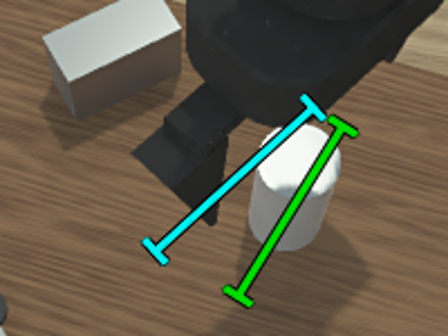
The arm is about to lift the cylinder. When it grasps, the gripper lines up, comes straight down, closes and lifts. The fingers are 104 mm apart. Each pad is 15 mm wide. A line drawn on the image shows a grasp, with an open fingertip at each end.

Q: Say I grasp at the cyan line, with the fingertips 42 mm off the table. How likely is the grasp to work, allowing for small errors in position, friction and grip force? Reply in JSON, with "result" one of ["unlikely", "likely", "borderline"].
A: {"result": "unlikely"}
